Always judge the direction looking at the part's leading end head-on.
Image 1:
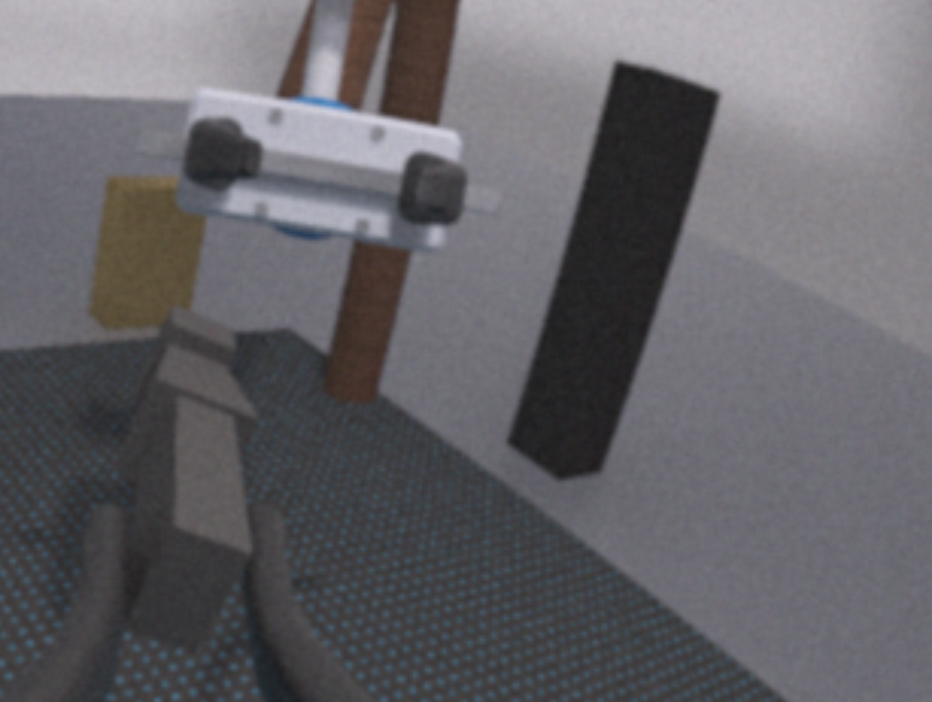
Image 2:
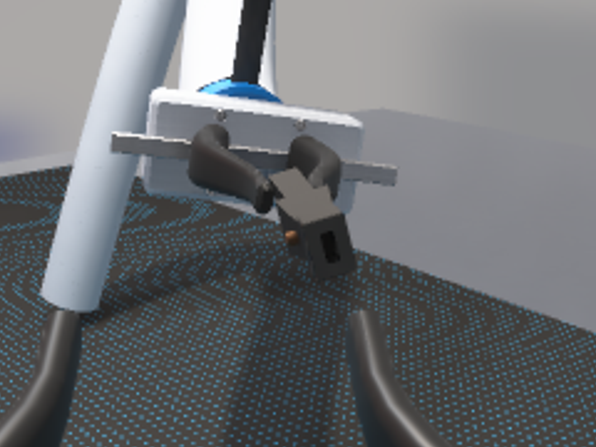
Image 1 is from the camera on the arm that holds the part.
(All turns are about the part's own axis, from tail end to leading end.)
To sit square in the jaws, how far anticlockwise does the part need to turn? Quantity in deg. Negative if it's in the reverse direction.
-23.7
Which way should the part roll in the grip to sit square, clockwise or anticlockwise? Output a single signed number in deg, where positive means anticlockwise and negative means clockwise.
-23.7
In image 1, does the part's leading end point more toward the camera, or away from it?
away
